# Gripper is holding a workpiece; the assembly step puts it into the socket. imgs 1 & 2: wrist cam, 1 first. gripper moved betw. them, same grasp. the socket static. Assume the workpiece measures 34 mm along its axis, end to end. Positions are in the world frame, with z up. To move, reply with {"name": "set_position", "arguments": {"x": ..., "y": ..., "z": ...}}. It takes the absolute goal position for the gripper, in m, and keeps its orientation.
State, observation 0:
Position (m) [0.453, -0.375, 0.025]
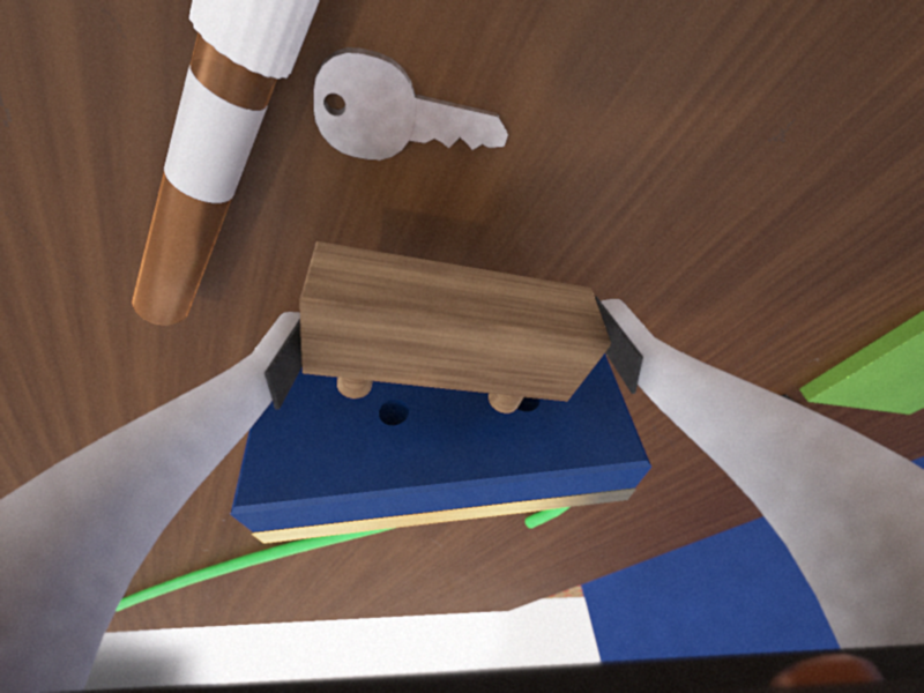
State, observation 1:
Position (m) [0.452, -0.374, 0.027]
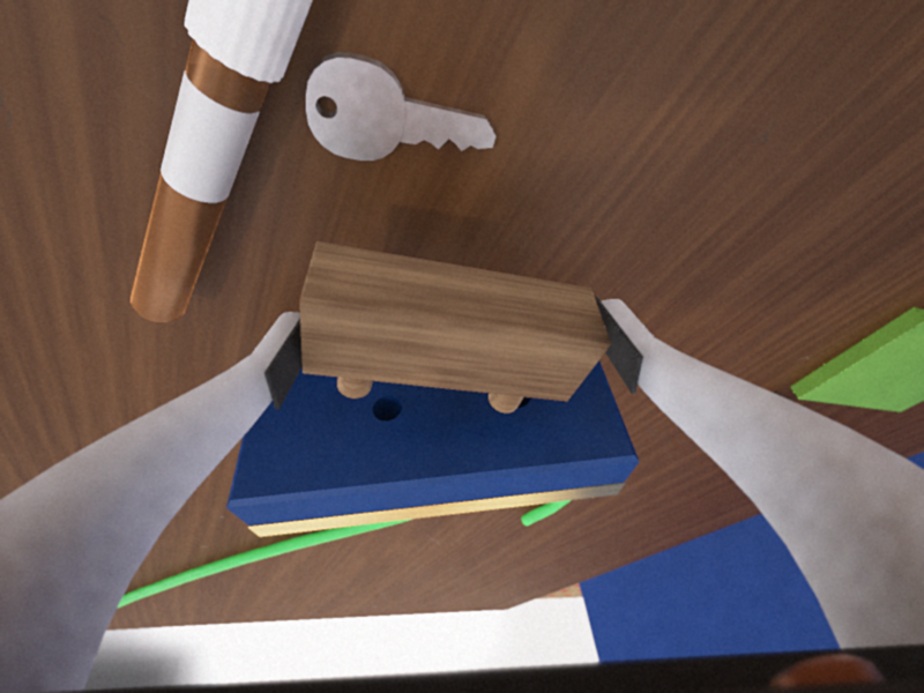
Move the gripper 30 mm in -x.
{"name": "set_position", "arguments": {"x": 0.422, "y": -0.374, "z": 0.027}}
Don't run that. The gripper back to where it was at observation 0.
{"name": "set_position", "arguments": {"x": 0.453, "y": -0.375, "z": 0.025}}
